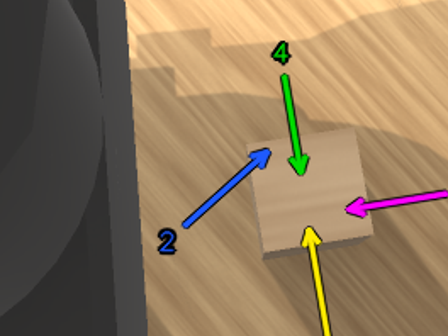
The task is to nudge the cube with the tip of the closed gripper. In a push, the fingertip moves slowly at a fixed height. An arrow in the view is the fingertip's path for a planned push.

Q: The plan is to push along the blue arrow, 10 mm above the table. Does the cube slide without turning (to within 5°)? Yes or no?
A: No
